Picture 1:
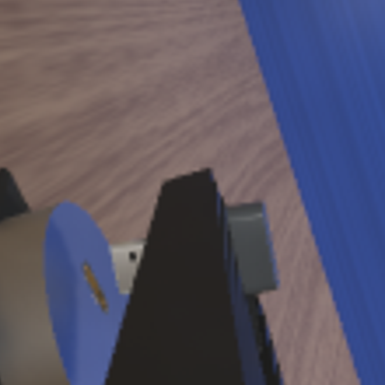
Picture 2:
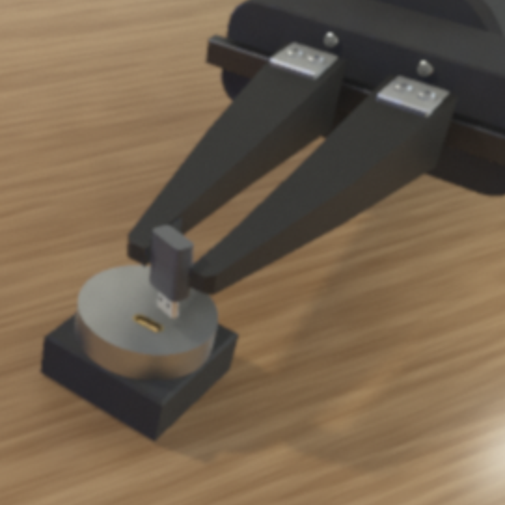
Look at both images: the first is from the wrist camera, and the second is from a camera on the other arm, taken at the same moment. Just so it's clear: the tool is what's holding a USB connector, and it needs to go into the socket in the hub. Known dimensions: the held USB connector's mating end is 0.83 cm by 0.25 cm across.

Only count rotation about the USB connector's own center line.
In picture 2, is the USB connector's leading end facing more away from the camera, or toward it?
away

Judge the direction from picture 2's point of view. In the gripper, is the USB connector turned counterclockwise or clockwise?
clockwise

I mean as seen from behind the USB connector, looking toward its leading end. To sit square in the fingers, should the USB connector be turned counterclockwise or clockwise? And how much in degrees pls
counterclockwise, 23.5°

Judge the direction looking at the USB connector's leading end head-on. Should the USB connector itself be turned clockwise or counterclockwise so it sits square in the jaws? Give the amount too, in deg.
clockwise, 23.5°

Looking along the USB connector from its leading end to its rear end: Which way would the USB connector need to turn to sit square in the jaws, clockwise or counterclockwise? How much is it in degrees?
clockwise, 23.5°
